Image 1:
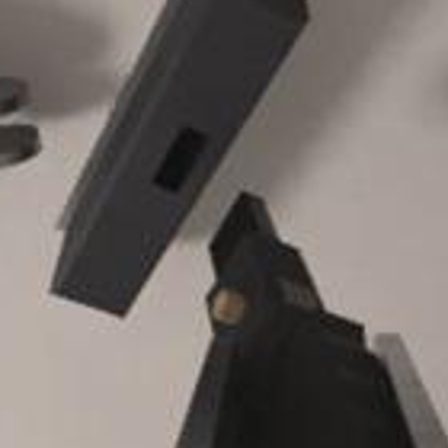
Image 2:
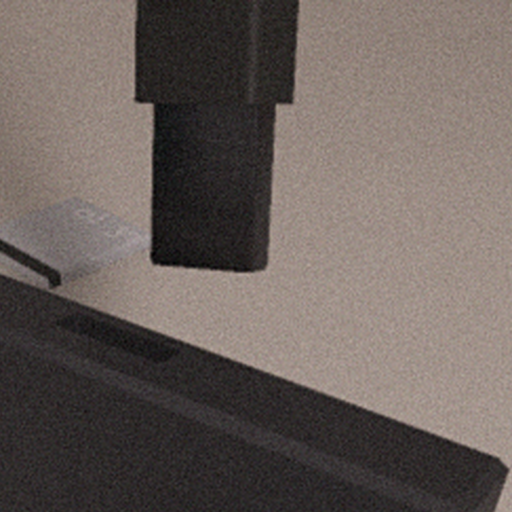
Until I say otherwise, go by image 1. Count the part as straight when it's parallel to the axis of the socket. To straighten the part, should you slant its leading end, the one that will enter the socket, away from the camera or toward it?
toward
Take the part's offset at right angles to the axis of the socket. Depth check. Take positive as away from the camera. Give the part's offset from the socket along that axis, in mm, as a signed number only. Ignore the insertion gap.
+9.9
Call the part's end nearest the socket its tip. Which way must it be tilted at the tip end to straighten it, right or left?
right
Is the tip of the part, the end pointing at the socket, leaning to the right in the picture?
No
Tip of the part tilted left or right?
Left
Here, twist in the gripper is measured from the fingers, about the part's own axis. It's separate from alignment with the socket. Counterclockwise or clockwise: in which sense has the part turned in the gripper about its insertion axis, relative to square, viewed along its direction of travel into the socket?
Clockwise
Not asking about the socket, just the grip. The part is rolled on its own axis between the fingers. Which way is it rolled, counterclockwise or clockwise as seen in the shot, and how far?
Clockwise, 32.3°
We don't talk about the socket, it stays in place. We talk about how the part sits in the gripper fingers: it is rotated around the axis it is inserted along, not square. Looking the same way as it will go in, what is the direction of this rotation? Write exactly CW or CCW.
CW
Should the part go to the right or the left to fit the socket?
It should go to the left.
